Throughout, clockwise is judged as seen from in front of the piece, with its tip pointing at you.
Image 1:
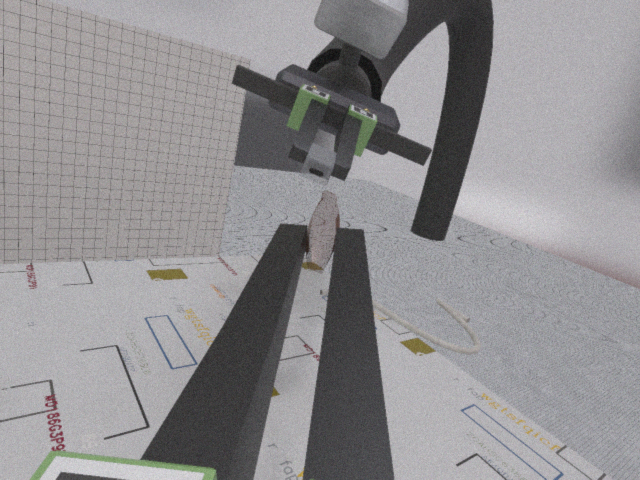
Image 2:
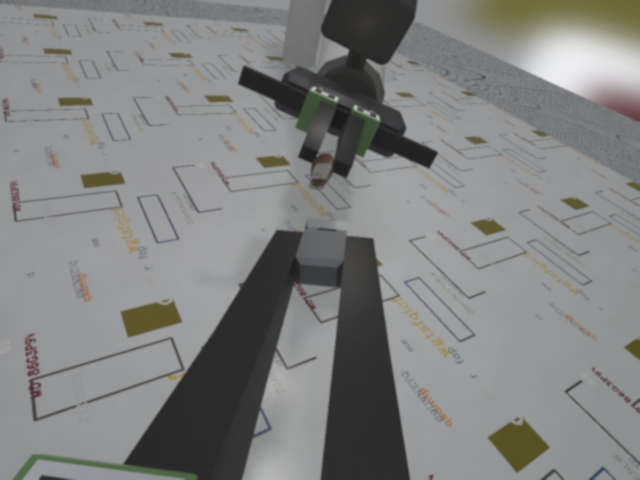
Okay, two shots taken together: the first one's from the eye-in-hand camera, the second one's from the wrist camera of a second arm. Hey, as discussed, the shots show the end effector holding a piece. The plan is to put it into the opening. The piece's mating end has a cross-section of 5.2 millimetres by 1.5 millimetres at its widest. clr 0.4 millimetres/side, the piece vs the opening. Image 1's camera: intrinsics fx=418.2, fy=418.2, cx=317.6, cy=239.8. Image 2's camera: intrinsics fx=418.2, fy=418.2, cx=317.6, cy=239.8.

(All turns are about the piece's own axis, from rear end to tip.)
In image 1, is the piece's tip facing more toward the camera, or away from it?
away

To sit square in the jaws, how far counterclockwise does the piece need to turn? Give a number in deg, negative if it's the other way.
-21
